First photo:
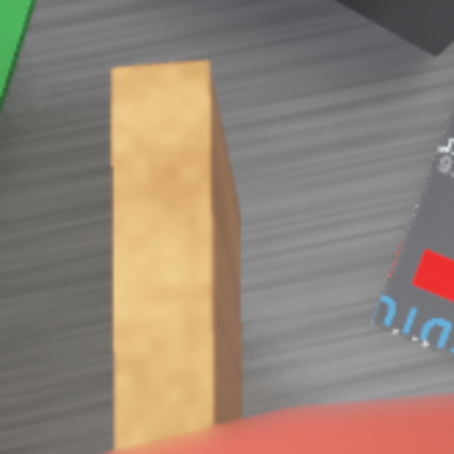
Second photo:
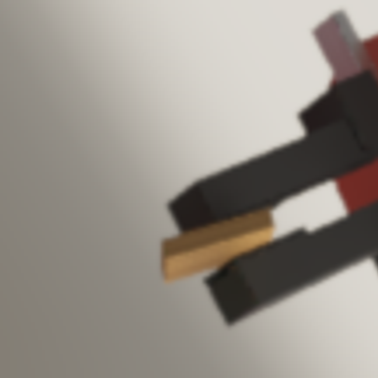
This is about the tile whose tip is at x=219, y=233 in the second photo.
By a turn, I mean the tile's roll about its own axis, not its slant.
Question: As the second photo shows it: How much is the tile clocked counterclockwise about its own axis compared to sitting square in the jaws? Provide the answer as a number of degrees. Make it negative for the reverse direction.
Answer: -11.1
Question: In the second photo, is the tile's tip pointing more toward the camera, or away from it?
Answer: toward
